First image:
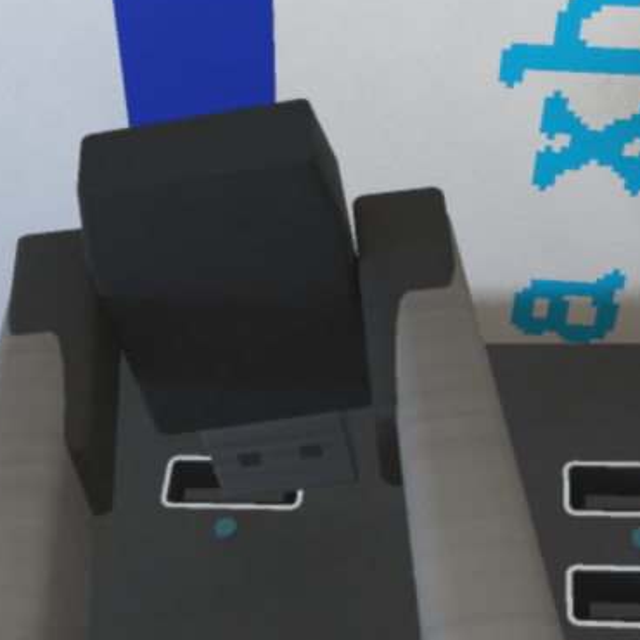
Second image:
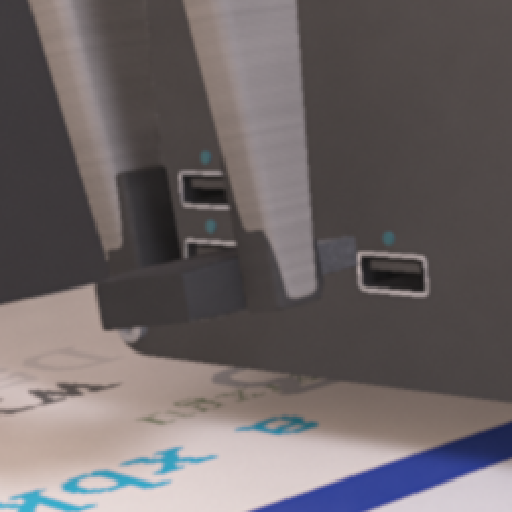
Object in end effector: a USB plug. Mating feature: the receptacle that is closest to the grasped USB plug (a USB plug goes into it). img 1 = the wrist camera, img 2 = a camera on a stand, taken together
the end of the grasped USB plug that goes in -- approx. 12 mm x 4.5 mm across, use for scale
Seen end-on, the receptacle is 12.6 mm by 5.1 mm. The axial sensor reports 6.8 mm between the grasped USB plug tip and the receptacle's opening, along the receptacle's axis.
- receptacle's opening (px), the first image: (233, 482)
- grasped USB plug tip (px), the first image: (291, 472)
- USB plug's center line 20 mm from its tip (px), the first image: (247, 325)
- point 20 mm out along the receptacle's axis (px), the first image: (198, 344)
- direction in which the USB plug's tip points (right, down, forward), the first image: [0.19, 0.65, 0.73]
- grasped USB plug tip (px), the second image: (326, 254)
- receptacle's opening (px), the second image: (392, 273)
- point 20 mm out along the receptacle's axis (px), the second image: (301, 299)
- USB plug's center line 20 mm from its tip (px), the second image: (236, 277)
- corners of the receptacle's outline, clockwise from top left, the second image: (359, 254), (423, 259), (426, 293), (361, 287)
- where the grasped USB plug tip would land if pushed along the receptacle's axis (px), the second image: (356, 246)
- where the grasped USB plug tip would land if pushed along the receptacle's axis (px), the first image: (299, 516)
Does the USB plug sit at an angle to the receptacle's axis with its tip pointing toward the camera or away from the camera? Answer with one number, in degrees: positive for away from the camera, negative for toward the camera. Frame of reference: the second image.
3
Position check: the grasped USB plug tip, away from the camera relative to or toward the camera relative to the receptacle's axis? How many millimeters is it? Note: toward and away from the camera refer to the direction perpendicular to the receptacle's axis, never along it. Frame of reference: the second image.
away, 6 mm
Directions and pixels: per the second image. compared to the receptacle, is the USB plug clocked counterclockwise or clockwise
counterclockwise
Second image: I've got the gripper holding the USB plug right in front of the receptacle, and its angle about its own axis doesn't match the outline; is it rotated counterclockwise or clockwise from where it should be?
It's rotated 8° counterclockwise from where it should be.
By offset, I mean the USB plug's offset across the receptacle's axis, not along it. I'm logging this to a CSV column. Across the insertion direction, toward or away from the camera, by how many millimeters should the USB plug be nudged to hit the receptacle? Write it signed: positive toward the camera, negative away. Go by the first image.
-6
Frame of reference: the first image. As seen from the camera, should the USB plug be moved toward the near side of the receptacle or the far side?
far
